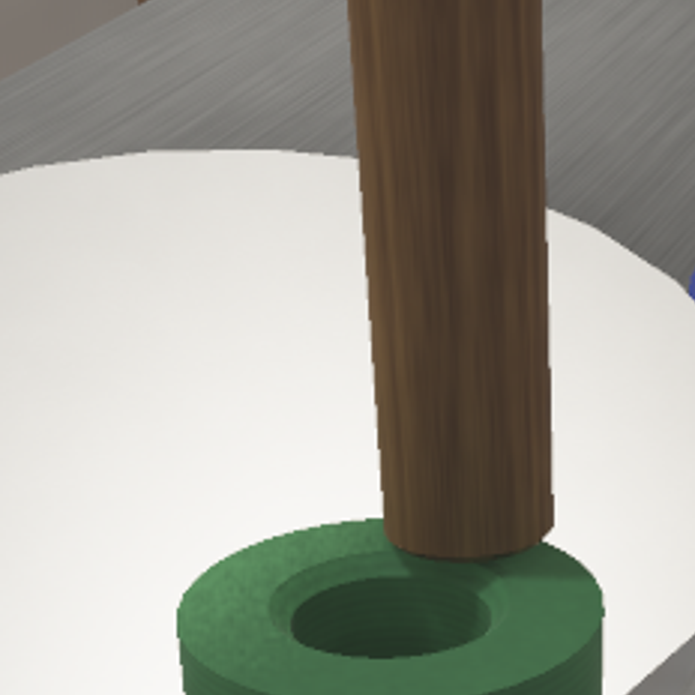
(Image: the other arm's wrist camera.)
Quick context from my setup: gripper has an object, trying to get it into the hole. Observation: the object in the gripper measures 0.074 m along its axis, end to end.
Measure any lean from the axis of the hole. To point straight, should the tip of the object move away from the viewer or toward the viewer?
away

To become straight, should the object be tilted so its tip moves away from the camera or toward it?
It should be tilted so its tip moves away from the camera.

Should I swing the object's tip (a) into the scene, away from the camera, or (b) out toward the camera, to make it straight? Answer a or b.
a

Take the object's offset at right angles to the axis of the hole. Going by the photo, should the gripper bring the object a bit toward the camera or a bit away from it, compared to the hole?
A bit toward the camera, 7.0 mm.

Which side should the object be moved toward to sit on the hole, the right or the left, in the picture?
left
